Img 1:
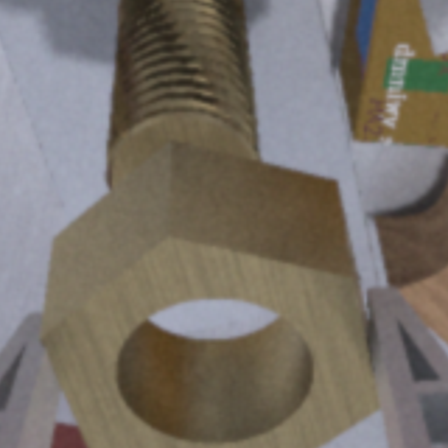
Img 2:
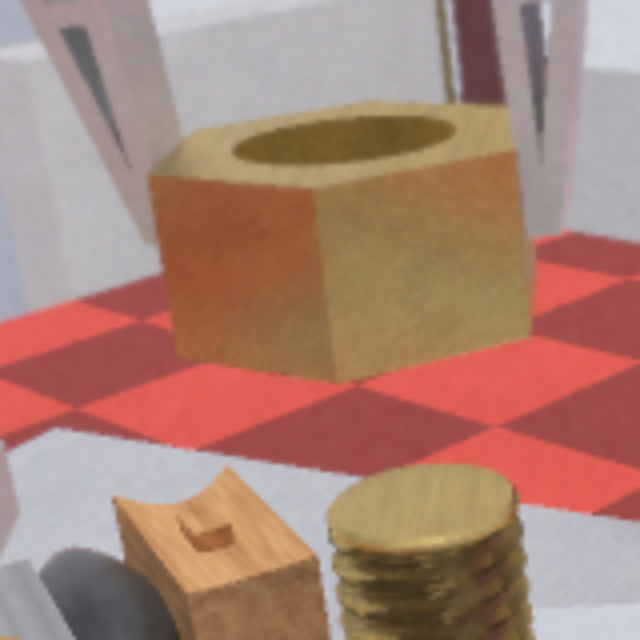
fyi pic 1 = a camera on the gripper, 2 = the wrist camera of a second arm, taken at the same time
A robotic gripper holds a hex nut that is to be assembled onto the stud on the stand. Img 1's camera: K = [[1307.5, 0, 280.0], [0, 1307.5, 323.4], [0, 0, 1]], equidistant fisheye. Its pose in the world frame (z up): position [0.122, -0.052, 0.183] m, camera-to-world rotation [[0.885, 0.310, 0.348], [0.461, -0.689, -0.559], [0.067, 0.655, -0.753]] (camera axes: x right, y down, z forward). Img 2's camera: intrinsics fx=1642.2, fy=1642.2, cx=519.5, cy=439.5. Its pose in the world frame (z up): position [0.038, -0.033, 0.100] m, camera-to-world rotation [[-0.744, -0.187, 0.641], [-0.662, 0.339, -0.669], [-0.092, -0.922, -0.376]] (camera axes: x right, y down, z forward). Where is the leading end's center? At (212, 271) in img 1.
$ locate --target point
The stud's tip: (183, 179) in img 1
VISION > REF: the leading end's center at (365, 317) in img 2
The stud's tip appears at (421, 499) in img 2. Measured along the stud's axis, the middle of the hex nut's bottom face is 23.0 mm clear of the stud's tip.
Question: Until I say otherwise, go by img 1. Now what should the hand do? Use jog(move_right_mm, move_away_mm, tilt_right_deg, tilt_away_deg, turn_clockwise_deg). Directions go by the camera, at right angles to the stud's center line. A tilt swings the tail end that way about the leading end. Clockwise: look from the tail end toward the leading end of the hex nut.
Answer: jog(-3.8, 0.6, 1, 0, 0)
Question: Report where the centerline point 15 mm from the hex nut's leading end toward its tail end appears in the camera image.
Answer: (214, 345)
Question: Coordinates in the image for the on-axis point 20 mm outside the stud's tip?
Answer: (185, 262)
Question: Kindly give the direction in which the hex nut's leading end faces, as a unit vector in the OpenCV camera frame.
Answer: [-0.05, -0.66, 0.75]
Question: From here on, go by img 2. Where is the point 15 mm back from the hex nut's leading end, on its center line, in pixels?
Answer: (350, 187)
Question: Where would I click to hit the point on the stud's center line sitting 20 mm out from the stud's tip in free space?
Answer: (401, 340)
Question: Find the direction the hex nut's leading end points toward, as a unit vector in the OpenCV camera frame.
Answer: [0.08, 0.92, 0.38]
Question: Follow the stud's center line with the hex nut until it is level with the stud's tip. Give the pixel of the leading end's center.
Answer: (390, 500)
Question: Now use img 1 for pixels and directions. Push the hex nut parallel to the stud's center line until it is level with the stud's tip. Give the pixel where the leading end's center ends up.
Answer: (208, 175)
